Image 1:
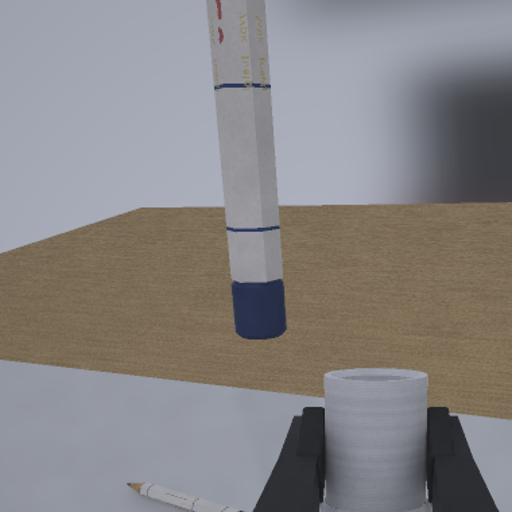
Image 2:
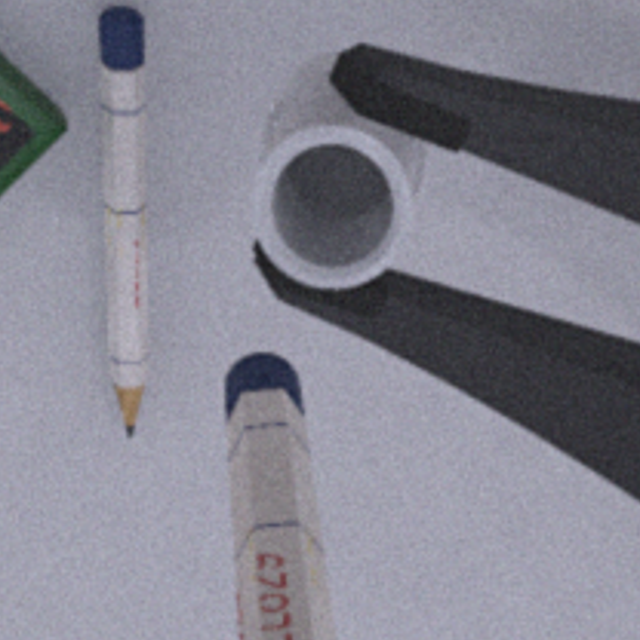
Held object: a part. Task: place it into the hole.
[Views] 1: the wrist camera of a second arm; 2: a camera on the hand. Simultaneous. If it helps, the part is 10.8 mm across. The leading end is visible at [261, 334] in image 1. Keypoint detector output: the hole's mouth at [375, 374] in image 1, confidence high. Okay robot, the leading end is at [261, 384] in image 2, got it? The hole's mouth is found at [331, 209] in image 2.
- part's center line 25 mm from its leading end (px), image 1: [252, 212]
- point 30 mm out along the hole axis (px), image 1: [375, 230]
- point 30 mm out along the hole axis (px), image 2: [317, 273]
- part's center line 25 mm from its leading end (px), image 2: [270, 468]
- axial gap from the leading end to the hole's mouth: 0.0086 m
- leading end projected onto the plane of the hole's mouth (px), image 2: [267, 363]
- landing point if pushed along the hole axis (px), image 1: [262, 375]
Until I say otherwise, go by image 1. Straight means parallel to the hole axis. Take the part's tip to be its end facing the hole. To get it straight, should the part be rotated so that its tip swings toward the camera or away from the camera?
Toward the camera
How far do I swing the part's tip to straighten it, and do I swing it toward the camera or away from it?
9°, toward the camera
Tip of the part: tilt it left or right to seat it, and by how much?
Left by 2°
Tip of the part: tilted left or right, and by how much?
Right by 2°
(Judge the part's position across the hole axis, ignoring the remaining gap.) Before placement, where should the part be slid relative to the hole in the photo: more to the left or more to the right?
It should be slid more to the right.
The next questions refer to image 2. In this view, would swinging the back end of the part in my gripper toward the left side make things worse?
No
